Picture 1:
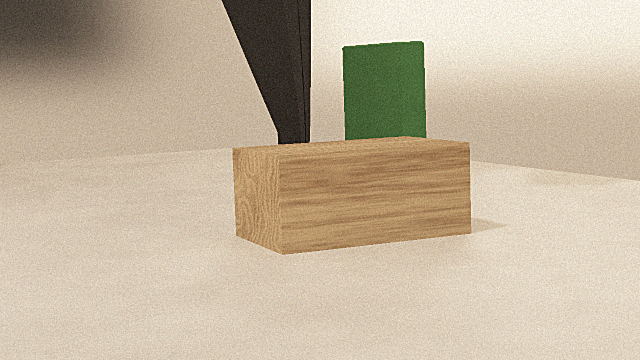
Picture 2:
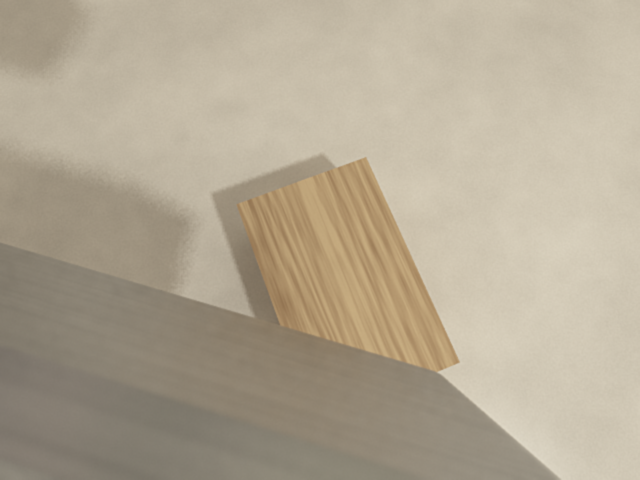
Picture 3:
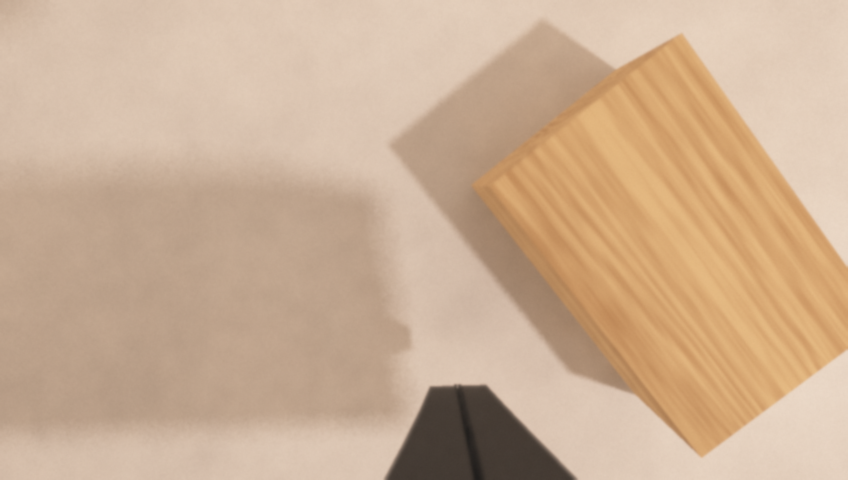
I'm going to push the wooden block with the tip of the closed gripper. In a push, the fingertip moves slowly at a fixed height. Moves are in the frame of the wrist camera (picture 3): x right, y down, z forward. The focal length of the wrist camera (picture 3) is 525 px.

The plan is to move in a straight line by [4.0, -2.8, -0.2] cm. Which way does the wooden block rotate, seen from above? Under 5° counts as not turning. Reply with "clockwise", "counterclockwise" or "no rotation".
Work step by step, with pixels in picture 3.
The push goes from [457, 393] to [623, 281].
In picture 3, it goes mostly right.
The center of mass is at [654, 245]. Projected to the push's height, it's at [671, 249].
The push's line passes through the center of mass.
Pushing right, through the center of mass, slides it with almost no turn.
Answer: no rotation
